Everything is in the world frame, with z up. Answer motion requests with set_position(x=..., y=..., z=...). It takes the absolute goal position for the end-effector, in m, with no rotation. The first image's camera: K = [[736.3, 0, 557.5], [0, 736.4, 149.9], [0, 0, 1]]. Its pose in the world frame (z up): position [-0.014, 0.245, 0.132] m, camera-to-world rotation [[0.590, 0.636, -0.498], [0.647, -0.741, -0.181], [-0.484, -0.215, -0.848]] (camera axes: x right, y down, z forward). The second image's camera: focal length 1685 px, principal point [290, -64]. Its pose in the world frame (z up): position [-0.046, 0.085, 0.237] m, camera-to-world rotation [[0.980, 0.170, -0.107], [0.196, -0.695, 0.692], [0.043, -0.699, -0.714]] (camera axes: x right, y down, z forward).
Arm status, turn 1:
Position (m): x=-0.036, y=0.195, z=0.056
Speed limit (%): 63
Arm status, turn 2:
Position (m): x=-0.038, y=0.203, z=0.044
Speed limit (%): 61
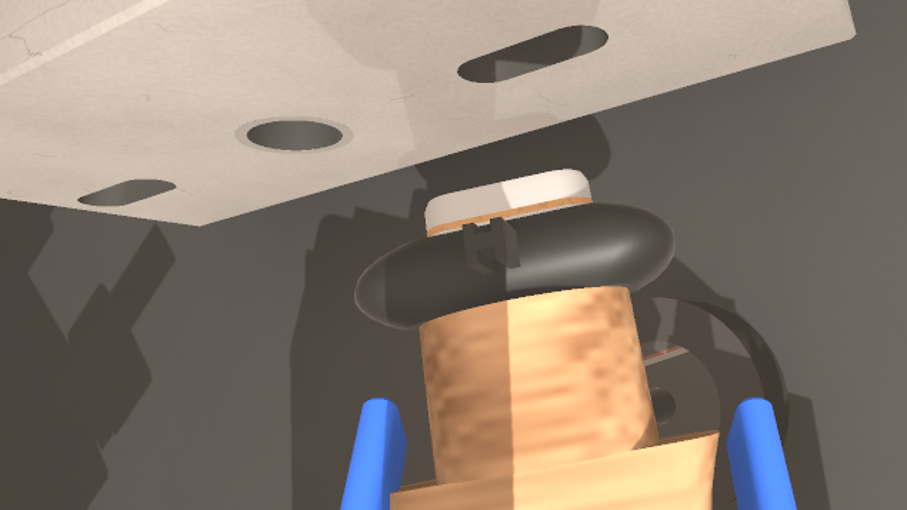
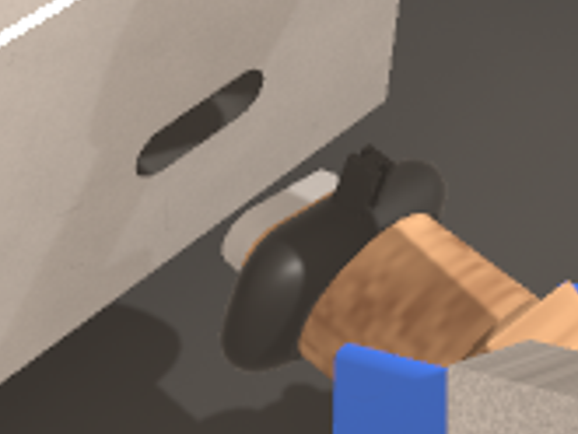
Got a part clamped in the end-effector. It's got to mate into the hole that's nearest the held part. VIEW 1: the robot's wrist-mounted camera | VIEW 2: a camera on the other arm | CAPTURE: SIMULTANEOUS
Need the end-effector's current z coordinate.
0.044
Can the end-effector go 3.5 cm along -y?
set_position(x=-0.038, y=0.168, z=0.044)
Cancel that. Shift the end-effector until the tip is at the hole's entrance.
set_position(x=-0.052, y=0.218, z=0.040)
